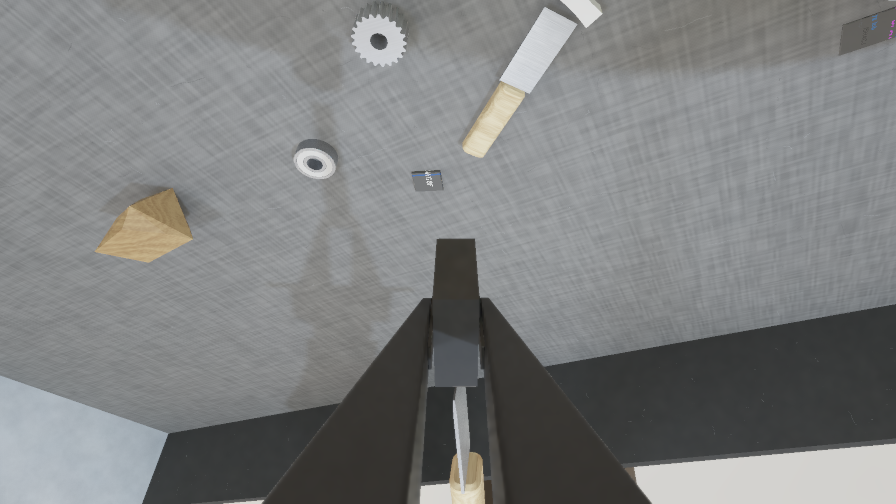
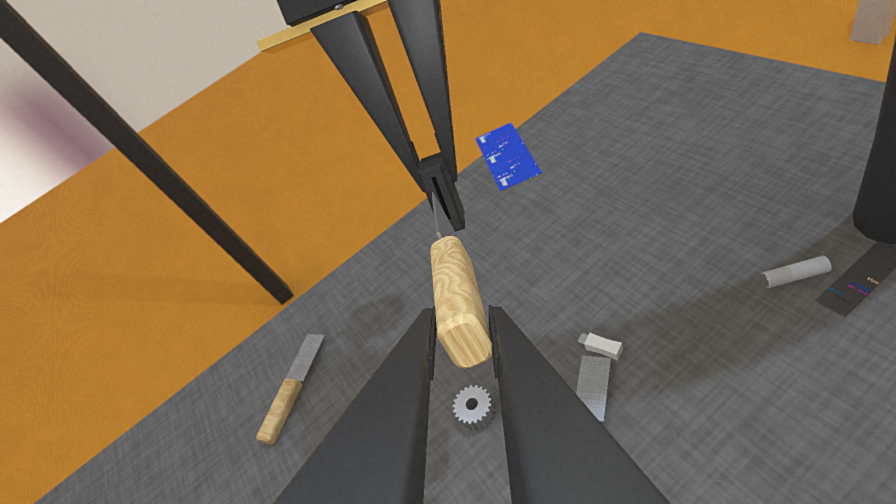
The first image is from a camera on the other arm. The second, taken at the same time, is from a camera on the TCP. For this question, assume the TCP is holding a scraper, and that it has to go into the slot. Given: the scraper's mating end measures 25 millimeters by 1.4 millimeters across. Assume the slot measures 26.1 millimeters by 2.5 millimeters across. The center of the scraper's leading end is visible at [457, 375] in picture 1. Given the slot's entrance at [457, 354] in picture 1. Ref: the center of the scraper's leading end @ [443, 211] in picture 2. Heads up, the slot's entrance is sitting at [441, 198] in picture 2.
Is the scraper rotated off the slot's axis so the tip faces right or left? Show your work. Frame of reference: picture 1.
Tip at [457, 375]
50 mm back along its center line: [465, 457]
If it were straight, that would be at [457, 462]
The difference has a component of 7.3 px right
At about 2.28 px/mm, that's 7.3 / 2.28 = 3.2 mm
Its tail end leans asin(3.2 / 50) = 4° that way, so its tip points left
So: left
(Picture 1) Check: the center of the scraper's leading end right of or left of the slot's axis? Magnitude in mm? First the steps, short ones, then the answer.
Tip at [457, 375], slot at [457, 354]
Gap along the axis ≈ 13.6 mm
Pushed straight in, it lands at [457, 348]
Its miss has a component of 0.4 px right
Scale that way ≈ 2.69 px/mm
Offset = 0.4 / 2.69 = 0.1 mm
So: right, 0.1 mm
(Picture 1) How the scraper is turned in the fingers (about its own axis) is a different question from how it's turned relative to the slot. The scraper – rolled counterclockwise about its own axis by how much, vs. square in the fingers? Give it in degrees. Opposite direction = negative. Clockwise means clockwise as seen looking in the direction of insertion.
25
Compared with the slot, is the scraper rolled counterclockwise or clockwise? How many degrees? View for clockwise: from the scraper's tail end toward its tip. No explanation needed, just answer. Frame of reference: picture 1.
counterclockwise, 7 deg
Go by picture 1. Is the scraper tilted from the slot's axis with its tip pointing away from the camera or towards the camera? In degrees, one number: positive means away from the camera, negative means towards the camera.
-3
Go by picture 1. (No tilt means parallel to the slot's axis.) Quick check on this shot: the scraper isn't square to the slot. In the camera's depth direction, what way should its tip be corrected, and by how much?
Away from the camera, 3°
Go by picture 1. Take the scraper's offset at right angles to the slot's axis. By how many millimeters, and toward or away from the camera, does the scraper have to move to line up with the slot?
3.6 mm toward the camera.
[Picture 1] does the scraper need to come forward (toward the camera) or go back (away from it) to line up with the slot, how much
forward, 3.6 mm
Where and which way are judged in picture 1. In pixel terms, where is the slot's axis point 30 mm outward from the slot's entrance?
[457, 413]
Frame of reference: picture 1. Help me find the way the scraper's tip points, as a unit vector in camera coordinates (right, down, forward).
[-0.07, -0.84, -0.53]
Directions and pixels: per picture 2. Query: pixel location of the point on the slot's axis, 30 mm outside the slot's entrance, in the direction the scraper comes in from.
[439, 215]
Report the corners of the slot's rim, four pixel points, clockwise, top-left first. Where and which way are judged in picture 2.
[431, 177], [435, 176], [451, 218], [447, 220]
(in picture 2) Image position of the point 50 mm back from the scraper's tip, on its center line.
[449, 248]
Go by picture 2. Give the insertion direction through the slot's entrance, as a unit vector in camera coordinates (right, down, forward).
[0.00, -0.39, 0.92]
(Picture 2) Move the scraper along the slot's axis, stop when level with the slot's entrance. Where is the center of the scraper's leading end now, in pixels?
[443, 204]
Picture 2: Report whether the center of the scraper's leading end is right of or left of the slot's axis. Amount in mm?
right, 1.7 mm
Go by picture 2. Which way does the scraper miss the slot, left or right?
right
